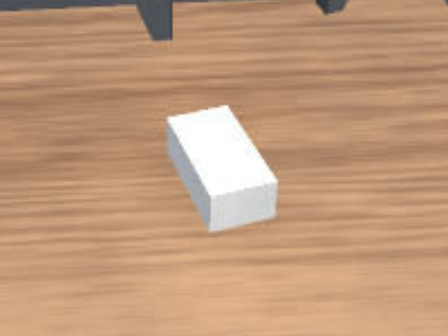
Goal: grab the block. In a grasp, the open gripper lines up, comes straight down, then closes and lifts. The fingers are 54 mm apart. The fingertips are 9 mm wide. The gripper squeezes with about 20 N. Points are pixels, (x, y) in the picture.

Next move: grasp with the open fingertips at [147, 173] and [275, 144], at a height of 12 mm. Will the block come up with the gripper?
Yes
